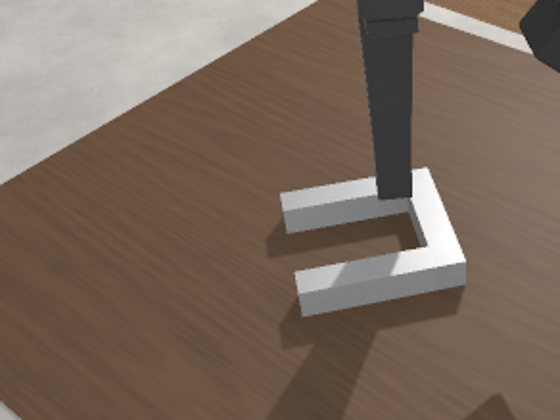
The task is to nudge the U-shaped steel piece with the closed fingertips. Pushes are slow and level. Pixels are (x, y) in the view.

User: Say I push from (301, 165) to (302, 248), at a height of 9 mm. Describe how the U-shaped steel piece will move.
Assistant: It slides, and turns counterclockwise by about 35° (seen from above).
